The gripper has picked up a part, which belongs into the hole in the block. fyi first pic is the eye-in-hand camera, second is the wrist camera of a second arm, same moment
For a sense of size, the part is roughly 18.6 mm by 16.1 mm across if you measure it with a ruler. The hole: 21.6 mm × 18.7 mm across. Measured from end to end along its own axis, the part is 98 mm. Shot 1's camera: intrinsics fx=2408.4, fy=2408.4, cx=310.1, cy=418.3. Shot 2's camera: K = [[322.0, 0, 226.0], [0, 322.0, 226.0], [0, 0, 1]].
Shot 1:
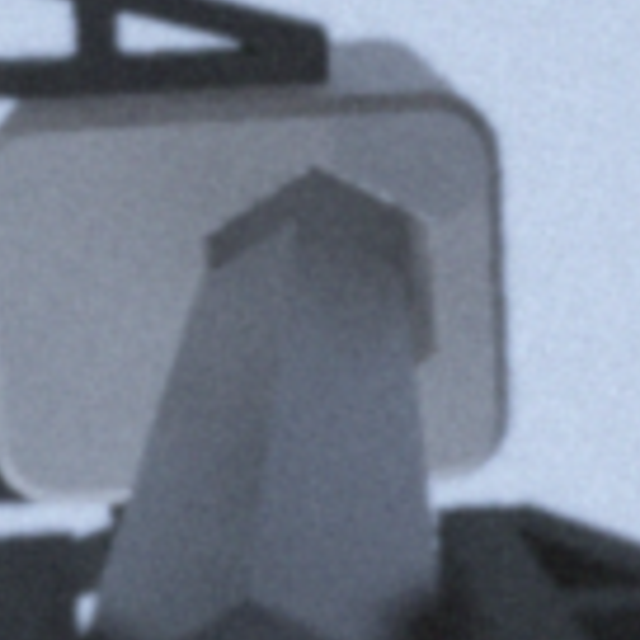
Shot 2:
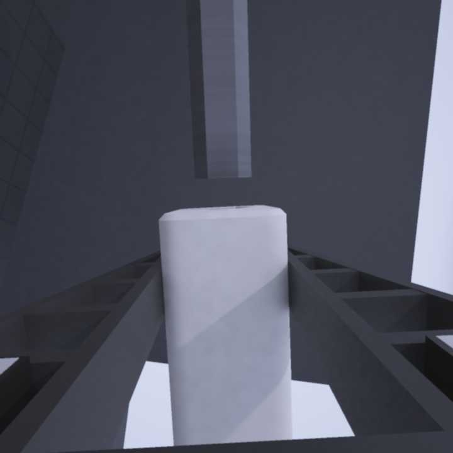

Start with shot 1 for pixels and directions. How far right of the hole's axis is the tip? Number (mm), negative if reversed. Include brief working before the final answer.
Tip at (304, 332), hole at (322, 293)
Gap along the axis ≈ 9.9 mm
Pushed straight in, it lands at (299, 310)
Its miss has a component of 22.8 px left
Scale that way ≈ 11.87 px/mm
Offset = 22.8 / 11.87 = 1.9 mm
=> -1.9

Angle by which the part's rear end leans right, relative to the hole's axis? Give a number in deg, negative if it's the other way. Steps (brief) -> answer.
Tip at (304, 332)
50 mm back along its center line: (289, 499)
If it were straight, that would be at (334, 488)
The difference has a component of 44.5 px left
At about 16.64 px/mm, that's 44.5 / 16.64 = 2.7 mm
Its rear end leans asin(2.7 / 50) = 3° that way, so its tip points right
=> -3

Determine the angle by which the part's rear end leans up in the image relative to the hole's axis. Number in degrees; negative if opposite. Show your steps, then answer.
Tip at (304, 332)
50 mm back along its center line: (289, 499)
If it were straight, that would be at (334, 488)
The difference has a component of 10.5 px down in the image
At about 16.12 px/mm, that's 10.5 / 16.12 = 0.7 mm
Its rear end leans asin(0.7 / 50) = 1° that way, so its tip points up in the image
=> -1

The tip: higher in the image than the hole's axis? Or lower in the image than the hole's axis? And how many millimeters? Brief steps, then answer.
Tip at (304, 332), hole at (322, 293)
Gap along the axis ≈ 9.9 mm
Pushed straight in, it lands at (299, 310)
Its miss has a component of 16.9 px down in the image
Scale that way ≈ 11.71 px/mm
Offset = 16.9 / 11.71 = 1.4 mm
=> lower, 1.4 mm
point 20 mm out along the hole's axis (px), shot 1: (334, 338)
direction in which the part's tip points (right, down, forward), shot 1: [0.01, -0.24, 0.97]
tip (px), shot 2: (223, 178)
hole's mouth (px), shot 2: (220, 208)
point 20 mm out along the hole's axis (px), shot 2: (217, 148)
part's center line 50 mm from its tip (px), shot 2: (216, 13)
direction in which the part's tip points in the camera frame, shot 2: [0.04, 0.99, 0.14]
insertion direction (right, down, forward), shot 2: [0.05, 0.99, 0.09]
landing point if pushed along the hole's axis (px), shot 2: (224, 208)
